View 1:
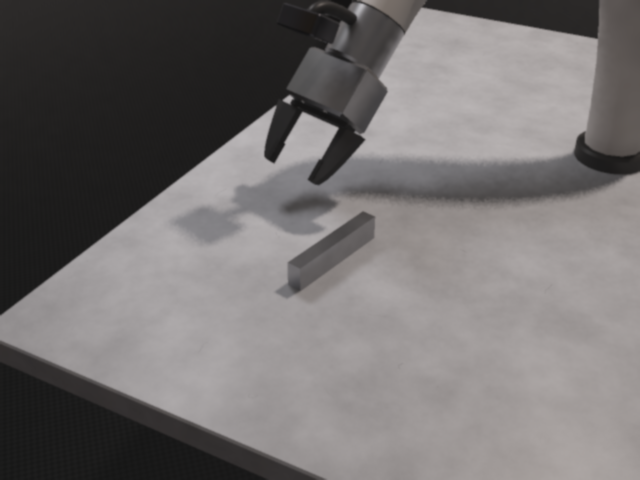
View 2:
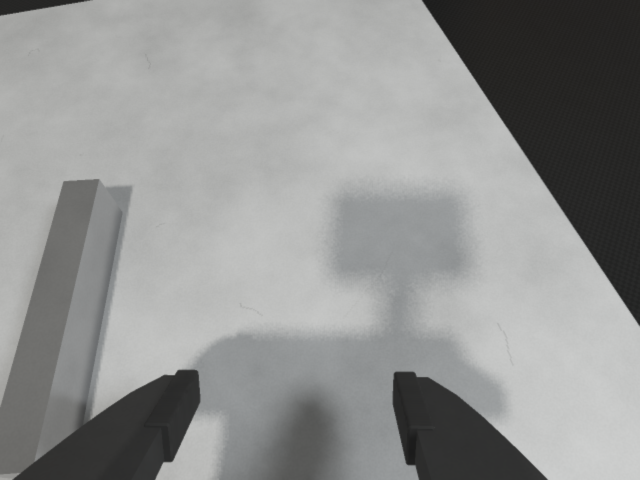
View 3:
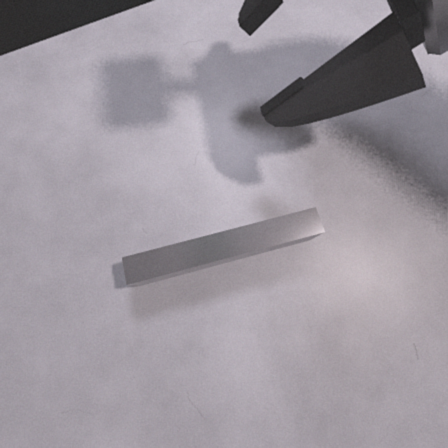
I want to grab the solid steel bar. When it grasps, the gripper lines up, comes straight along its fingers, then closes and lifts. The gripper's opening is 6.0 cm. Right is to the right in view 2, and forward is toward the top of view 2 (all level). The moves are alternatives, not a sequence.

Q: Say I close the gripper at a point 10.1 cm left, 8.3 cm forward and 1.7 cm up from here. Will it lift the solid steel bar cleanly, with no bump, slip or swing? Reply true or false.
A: false

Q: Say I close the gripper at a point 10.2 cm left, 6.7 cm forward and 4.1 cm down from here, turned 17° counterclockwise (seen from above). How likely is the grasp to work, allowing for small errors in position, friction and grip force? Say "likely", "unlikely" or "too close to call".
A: likely

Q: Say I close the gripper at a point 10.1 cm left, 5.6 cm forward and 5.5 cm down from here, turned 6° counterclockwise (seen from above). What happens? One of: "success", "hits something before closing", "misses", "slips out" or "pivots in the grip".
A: hits something before closing

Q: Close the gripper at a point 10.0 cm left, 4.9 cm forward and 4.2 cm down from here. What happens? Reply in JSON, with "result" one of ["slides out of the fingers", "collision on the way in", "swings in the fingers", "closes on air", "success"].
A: {"result": "success"}

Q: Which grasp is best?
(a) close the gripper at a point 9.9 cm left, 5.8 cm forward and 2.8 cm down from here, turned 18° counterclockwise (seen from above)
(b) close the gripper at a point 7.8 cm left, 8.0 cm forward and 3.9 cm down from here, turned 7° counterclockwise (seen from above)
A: (a)

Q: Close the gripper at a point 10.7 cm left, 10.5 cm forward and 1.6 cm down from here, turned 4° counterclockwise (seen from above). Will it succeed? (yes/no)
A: no

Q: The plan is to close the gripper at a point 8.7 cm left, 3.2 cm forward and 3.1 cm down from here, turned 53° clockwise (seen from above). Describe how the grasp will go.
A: A finger hits the solid steel bar on the way in.

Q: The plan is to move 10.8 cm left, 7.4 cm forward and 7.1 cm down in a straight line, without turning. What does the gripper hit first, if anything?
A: The solid steel bar

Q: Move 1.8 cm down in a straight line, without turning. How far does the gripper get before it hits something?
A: All the way
